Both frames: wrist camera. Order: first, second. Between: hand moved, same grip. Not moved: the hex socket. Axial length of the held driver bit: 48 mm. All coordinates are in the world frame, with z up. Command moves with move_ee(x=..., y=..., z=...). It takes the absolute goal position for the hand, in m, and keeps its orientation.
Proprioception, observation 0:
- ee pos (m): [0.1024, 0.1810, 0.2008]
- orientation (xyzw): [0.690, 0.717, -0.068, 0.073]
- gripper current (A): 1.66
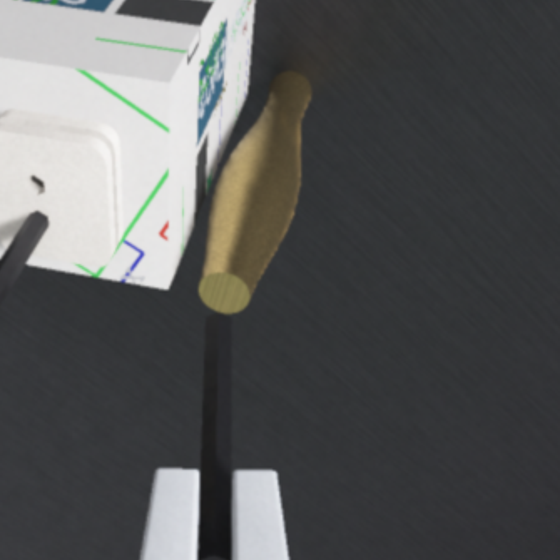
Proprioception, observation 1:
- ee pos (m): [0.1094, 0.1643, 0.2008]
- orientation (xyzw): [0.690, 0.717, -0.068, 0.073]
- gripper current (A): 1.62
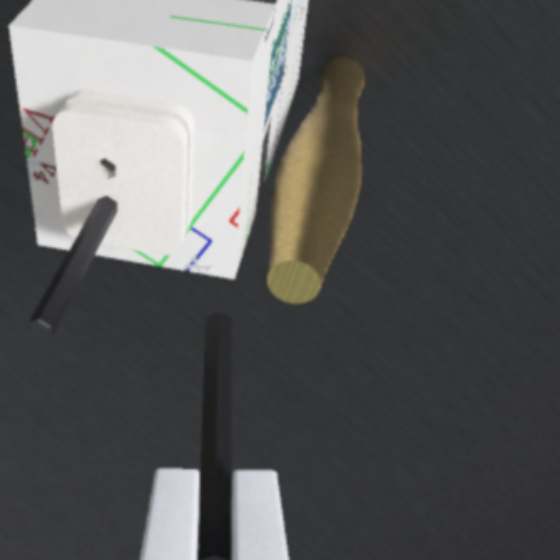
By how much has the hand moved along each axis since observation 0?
[0.0070, -0.0167, 0.0000]

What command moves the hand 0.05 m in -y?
move_ee(x=0.1094, y=0.1143, z=0.2008)

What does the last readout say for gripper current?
1.62 A

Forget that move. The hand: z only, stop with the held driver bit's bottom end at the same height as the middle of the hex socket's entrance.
move_ee(x=0.1094, y=0.1643, z=0.1578)
